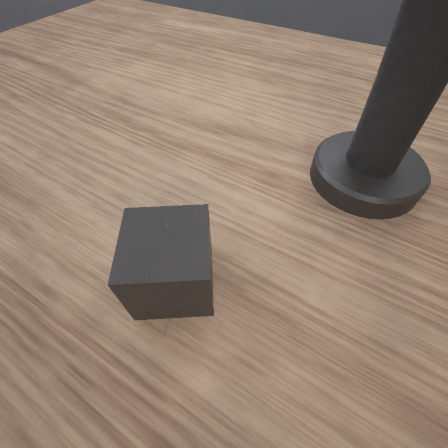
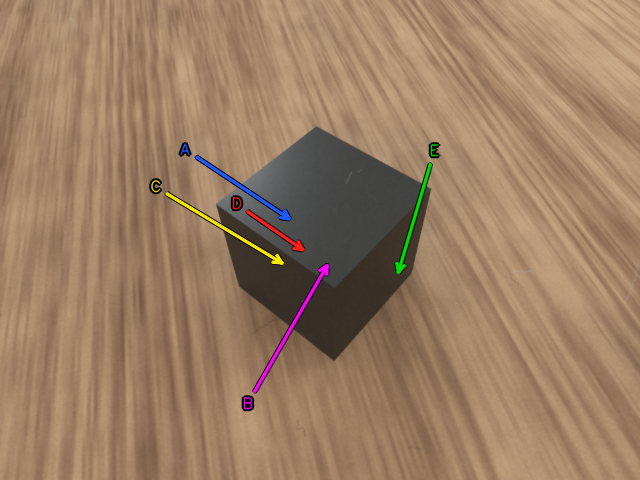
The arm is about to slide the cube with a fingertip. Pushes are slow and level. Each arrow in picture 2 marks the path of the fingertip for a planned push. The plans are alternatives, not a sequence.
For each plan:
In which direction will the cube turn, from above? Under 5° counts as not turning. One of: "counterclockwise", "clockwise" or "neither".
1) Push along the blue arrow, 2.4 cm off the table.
neither
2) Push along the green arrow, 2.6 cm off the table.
clockwise
